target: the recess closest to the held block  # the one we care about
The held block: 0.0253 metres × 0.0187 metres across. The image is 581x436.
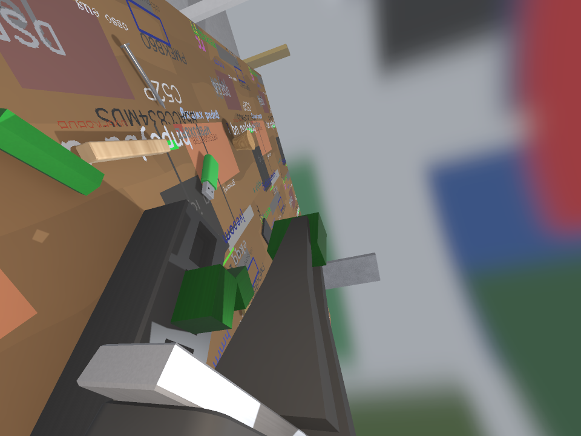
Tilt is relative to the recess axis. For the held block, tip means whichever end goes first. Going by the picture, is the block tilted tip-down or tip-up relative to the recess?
tip-up
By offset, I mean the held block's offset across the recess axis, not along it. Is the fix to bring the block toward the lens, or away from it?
Toward the lens, 14.1 mm.
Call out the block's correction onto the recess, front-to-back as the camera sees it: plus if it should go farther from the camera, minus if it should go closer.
-14.1 mm
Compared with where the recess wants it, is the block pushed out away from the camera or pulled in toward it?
Pushed out
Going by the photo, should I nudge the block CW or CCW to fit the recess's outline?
Nudge it 10° CCW.
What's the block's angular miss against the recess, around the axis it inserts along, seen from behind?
10 degrees clockwise
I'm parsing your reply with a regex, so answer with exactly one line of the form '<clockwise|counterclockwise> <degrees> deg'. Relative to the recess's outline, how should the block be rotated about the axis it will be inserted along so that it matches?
counterclockwise 10 deg
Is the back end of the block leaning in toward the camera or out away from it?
toward
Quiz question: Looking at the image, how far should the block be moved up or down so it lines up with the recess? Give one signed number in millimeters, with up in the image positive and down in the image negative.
+7.8 mm
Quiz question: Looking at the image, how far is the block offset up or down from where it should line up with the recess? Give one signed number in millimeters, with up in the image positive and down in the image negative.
-7.8 mm
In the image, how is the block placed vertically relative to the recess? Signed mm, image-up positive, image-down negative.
-7.8 mm
